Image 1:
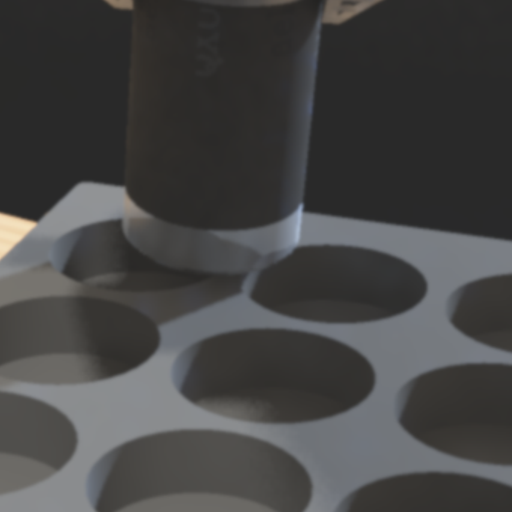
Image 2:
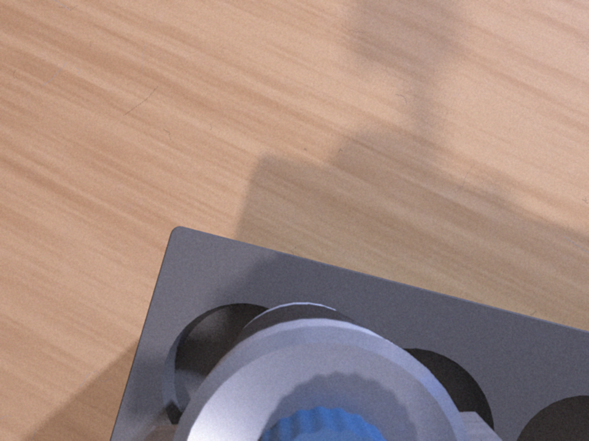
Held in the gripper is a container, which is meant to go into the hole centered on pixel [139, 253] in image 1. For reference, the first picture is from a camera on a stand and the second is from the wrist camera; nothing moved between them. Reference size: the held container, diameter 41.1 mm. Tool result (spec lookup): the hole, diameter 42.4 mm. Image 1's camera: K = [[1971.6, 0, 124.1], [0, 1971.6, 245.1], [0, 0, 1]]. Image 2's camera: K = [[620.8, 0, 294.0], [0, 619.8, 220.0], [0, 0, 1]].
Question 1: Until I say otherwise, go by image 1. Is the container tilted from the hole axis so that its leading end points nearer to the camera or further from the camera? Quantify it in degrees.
4° further
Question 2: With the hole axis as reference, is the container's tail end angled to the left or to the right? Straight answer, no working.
right
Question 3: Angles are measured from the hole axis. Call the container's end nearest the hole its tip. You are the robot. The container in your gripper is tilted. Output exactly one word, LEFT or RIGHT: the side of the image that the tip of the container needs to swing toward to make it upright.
RIGHT
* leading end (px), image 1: (210, 236)
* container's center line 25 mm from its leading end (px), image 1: (217, 139)
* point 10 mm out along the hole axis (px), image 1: (138, 213)
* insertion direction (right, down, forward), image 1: [0.01, 0.91, 0.41]
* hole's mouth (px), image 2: (240, 382)
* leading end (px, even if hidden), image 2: (301, 381)
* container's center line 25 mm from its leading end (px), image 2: (305, 400)
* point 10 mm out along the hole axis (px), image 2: (235, 386)
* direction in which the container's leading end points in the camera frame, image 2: [-0.02, 0.09, 1.00]
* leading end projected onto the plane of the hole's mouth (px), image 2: (302, 379)
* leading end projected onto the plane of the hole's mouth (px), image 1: (209, 254)
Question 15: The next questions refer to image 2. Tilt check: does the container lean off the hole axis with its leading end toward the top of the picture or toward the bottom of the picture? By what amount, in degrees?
4° up
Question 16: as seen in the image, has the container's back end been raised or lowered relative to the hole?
it's been lowered.
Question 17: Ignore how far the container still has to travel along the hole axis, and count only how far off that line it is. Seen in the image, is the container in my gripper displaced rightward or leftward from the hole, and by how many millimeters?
Rightward, 16.6 mm
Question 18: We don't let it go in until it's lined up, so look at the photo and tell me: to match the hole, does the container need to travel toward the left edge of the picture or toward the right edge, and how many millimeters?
Toward the left edge, 16.6 mm
